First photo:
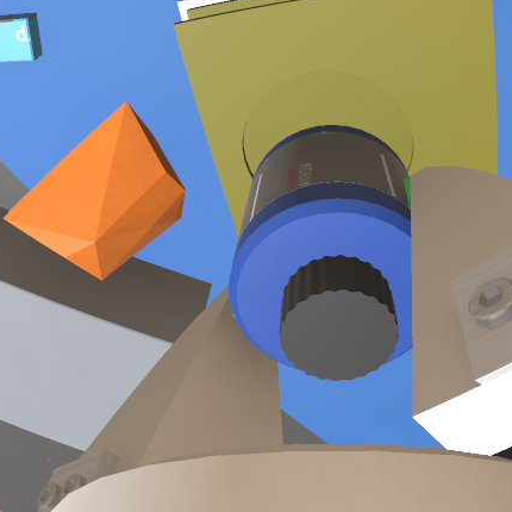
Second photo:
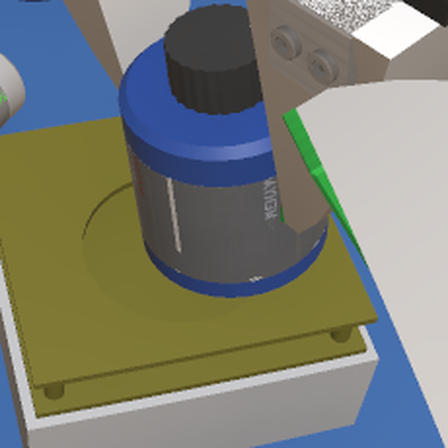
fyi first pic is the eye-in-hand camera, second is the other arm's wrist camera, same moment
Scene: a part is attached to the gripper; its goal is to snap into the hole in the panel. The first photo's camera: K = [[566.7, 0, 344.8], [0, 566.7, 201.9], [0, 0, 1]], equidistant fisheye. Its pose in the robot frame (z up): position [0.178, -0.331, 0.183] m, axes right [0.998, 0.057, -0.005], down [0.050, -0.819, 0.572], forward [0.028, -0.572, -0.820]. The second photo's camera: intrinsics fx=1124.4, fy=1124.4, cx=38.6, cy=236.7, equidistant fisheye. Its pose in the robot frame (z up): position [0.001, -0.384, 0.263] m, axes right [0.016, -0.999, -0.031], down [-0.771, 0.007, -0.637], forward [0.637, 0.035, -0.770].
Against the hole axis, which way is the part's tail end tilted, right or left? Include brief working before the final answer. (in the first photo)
Leading end at (331, 199)
50 mm back along its center line: (337, 305)
If it were straight, that would be at (325, 331)
The difference has a component of 10.3 px right
At about 4.73 px/mm, that's 10.3 / 4.73 = 2.2 mm
Its tail end leans asin(2.2 / 50) = 3° that way, so its leading end points left
Answer: right

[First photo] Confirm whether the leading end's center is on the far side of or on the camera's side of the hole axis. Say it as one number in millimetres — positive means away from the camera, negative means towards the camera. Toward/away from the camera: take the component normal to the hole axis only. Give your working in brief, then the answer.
The first photo: leading end at (331, 199), hole at (327, 150)
The second photo: leading end at (235, 229), hole at (177, 244)
Let g be the gap along the axis, d the offset away from the first photo's camera, and s the offset to the right in the first photo
s ≈ 1.7 mm
In the first photo it looks 14.0 mm out along the axis: 0.5 g + 0.87 d - 0.01 s = 14.0
In the second photo it looks 5.0 mm out along the axis: 0.64 g + 0.1 d + 0.77 s = 5.0
Solving: g = 3.6 mm, d = 14.1 mm
Answer: 14.1

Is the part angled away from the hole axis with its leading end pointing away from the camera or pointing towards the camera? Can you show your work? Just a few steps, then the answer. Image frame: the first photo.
Leading end at (331, 199)
50 mm back along its center line: (337, 305)
If it were straight, that would be at (325, 331)
The difference has a component of 24.7 px towards the camera
At about 3.22 px/mm, that's 24.7 / 3.22 = 7.7 mm
Its tail end leans asin(7.7 / 50) = 9° that way, so its leading end points away from the camera
Answer: away
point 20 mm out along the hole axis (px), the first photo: (325, 190)
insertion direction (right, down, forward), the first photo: [0.01, -0.57, 0.82]
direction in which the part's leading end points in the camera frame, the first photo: [-0.05, -0.44, 0.90]
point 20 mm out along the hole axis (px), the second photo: (183, 190)
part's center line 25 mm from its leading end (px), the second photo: (229, 157)
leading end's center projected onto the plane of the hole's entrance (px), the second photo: (233, 238)
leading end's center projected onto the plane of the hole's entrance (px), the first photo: (331, 192)

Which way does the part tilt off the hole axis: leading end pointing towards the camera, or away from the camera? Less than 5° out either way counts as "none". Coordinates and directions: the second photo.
none
